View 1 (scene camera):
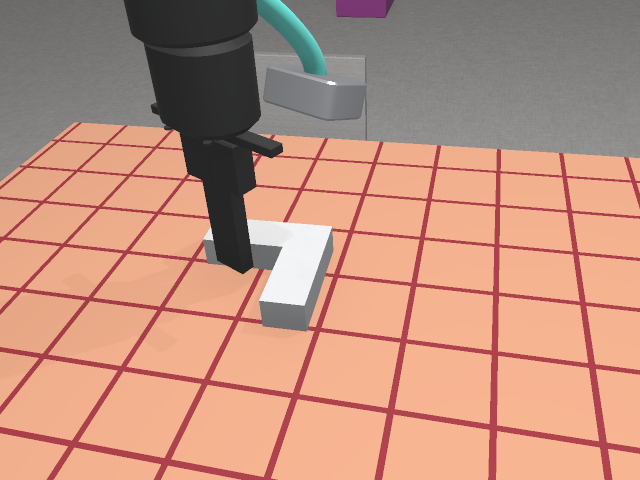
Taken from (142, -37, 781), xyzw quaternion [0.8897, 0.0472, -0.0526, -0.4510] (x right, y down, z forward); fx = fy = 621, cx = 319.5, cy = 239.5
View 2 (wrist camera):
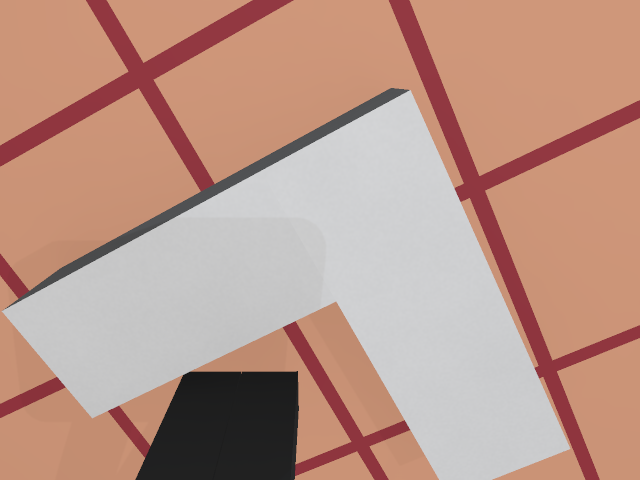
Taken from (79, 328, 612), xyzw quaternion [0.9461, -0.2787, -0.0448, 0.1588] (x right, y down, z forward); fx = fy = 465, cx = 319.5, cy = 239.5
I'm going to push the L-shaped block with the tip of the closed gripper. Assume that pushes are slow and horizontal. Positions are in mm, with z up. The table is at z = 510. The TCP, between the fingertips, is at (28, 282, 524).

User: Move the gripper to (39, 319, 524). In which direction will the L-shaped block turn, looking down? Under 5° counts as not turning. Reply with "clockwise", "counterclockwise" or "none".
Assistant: clockwise

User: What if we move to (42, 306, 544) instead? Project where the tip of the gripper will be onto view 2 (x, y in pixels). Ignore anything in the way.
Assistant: (205, 328)

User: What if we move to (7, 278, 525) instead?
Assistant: (177, 450)
